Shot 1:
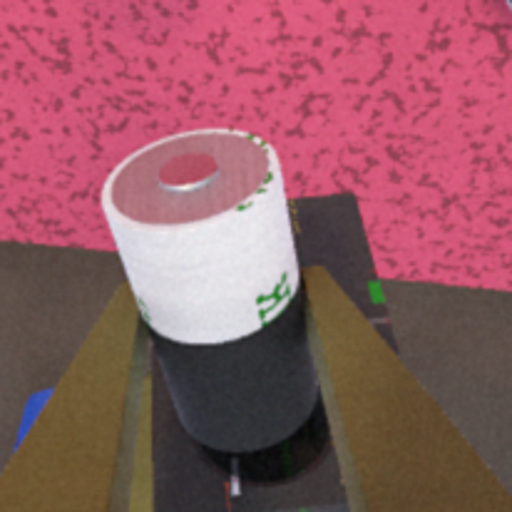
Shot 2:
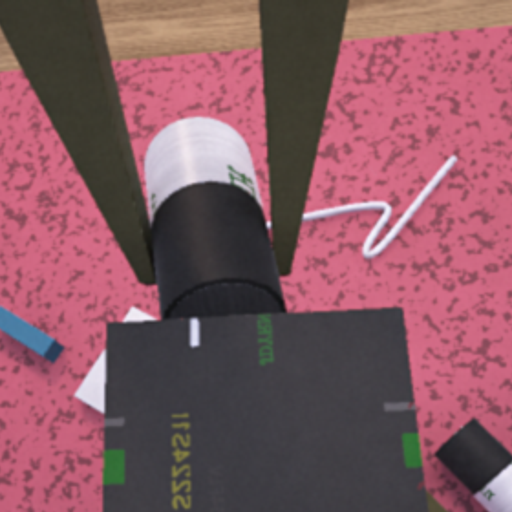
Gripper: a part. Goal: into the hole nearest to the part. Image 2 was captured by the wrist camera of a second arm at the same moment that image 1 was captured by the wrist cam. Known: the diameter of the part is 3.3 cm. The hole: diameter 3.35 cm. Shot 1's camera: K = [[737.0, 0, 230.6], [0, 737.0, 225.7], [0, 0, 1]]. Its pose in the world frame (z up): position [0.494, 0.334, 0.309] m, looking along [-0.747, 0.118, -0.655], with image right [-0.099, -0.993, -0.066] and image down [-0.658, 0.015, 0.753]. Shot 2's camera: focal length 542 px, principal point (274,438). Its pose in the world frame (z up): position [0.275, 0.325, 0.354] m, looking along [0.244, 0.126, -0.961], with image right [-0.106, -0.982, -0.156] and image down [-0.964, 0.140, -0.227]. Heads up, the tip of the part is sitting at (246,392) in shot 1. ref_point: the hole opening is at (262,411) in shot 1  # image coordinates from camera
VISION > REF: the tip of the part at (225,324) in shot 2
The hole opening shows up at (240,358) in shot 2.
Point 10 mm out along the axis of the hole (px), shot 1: (261,391)
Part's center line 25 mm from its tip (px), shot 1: (226,315)
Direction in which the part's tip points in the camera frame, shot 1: [0.19, 0.78, 0.59]
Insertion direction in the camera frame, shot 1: [0.05, 0.66, 0.75]
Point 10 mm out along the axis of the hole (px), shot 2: (238,322)
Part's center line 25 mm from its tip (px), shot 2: (213,253)
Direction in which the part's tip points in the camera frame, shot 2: [0.17, 0.88, -0.43]
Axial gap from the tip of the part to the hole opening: 10 mm
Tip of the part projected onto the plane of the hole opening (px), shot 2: (226,359)
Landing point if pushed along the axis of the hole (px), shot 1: (248,412)

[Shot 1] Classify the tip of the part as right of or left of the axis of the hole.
Left

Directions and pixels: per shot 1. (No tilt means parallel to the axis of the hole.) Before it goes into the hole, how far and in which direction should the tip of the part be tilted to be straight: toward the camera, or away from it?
12° away from the camera

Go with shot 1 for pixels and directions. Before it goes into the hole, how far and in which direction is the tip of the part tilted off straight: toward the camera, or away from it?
12° toward the camera

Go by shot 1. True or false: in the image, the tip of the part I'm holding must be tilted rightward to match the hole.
False

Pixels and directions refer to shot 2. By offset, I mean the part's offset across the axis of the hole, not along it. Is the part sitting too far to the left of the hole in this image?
Yes

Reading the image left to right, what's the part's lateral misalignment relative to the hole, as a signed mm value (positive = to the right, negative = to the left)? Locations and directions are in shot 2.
-3 mm
